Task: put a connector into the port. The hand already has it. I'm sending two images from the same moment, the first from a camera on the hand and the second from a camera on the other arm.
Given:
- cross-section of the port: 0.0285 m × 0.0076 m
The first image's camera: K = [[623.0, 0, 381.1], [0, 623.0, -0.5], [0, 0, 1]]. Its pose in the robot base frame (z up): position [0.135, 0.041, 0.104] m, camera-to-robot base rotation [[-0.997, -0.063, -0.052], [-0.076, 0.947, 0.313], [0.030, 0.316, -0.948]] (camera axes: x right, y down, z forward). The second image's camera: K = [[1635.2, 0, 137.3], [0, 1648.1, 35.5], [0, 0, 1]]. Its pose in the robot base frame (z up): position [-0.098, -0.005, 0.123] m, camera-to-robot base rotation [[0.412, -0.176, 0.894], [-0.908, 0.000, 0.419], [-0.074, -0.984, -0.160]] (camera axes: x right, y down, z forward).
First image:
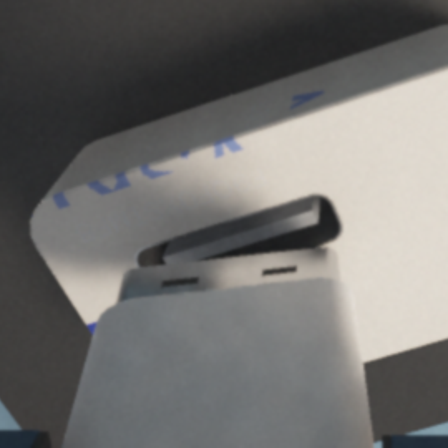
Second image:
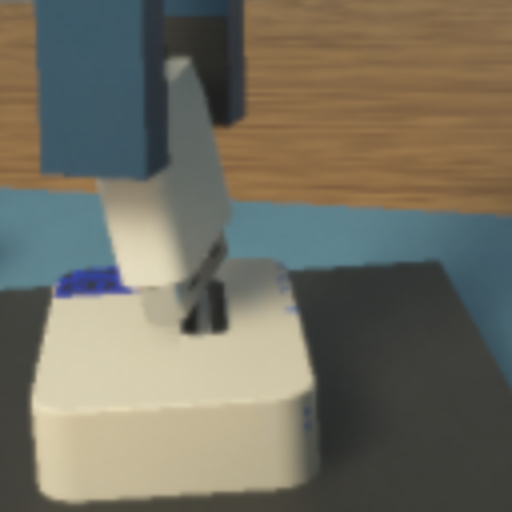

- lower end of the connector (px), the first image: (234, 275)
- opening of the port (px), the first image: (238, 244)
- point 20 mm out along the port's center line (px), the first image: (203, 372)
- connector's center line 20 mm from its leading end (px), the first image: (223, 432)
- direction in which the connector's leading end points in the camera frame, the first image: [-0.16, -0.43, 0.89]
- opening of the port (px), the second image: (203, 306)
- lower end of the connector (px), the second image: (189, 286)
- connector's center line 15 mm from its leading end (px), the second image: (169, 205)
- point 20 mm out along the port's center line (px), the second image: (195, 191)
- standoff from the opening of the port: 3.2 mm
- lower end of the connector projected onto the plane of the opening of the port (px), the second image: (190, 305)
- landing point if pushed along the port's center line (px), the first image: (238, 257)

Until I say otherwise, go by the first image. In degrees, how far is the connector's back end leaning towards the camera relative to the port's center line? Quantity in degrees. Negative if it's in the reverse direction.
-5.2

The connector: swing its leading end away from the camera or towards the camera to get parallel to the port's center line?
away

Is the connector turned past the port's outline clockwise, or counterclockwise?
clockwise

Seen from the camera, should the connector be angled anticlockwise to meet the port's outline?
Yes

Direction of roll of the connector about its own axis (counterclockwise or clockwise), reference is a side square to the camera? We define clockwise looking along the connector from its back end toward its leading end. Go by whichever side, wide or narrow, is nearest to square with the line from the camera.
counterclockwise

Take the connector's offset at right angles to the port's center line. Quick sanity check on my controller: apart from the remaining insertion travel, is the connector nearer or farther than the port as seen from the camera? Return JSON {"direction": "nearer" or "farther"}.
{"direction": "farther"}

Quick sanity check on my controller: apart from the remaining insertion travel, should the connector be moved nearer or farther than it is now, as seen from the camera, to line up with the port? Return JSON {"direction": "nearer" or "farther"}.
{"direction": "nearer"}

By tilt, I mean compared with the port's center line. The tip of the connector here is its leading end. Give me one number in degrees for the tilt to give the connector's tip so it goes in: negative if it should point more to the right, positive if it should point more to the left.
-9.1°

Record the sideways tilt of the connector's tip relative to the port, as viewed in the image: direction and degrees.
Left, 9.1°

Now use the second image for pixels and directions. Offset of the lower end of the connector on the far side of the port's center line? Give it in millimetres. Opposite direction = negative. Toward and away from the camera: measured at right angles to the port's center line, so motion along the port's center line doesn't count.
+0.9

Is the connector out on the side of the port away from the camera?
Yes
